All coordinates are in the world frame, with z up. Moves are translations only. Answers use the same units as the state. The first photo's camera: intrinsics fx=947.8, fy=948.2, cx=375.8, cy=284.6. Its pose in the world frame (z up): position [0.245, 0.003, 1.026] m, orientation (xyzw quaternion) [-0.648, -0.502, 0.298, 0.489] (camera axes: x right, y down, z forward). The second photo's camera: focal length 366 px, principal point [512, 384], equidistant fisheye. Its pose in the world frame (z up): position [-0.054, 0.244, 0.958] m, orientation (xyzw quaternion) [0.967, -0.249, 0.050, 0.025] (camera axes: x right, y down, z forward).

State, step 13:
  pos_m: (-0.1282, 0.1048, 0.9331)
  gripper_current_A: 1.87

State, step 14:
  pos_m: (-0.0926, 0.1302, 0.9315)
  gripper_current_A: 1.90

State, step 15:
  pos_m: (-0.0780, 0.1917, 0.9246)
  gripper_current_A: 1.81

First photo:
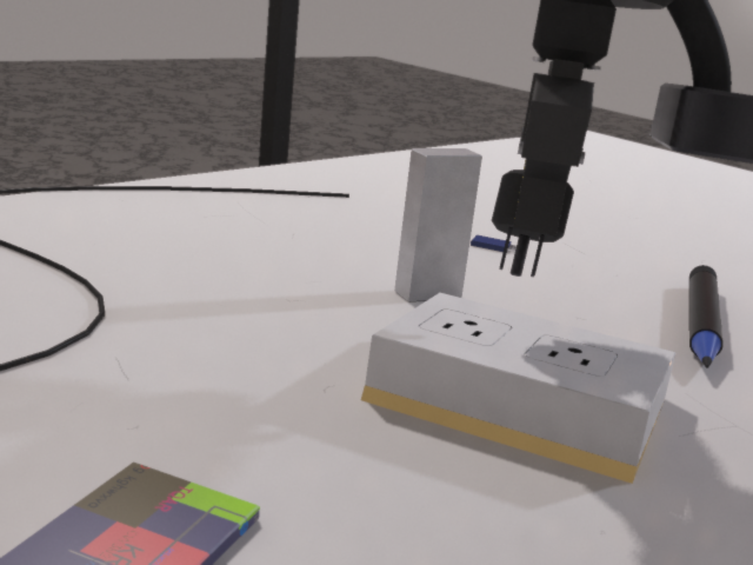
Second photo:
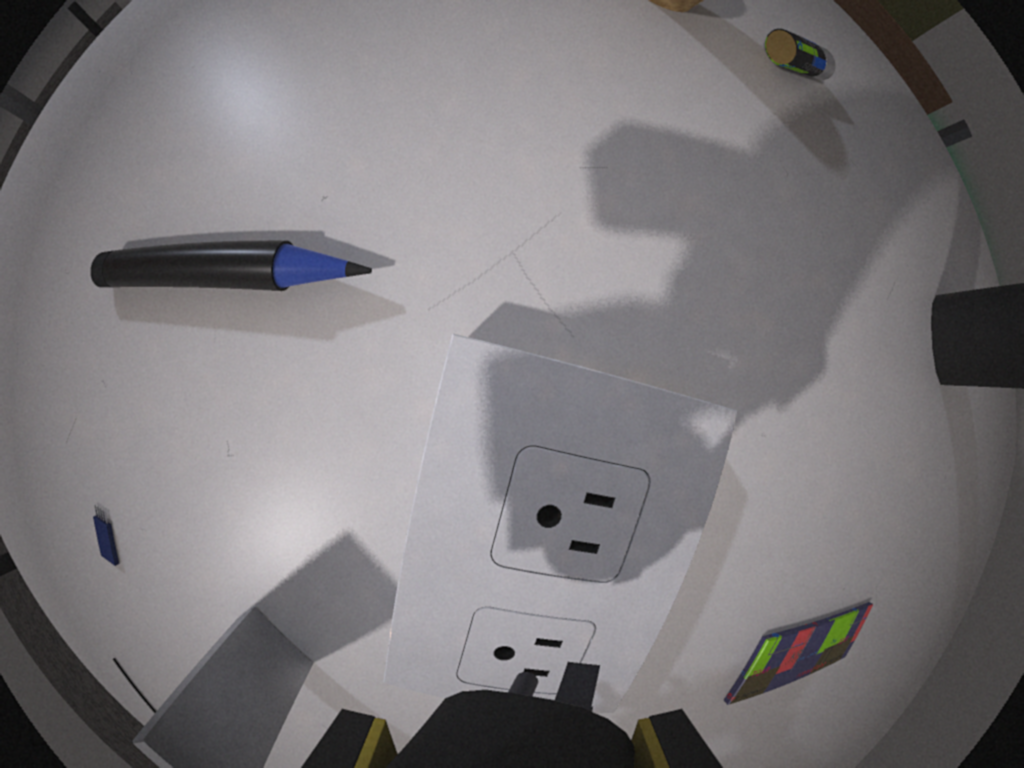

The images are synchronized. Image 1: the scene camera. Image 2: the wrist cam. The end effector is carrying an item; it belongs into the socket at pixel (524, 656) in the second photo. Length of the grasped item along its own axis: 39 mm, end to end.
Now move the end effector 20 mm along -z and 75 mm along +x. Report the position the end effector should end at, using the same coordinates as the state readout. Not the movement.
(-0.0030, 0.1917, 0.9046)
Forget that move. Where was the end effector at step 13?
(-0.1282, 0.1048, 0.9331)
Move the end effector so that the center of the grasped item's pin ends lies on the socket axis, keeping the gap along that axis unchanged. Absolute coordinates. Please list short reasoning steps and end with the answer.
Now at (-0.0780, 0.1917, 0.9246)
Move by (-0.0115, -0.0121, 0.0000)
x: -0.0780 - 0.0115 = -0.0895
y: 0.1917 - 0.0121 = 0.1796
z: 0.9246 + 0.0000 = 0.9246
=> (-0.0895, 0.1796, 0.9246)
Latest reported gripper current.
1.81 A
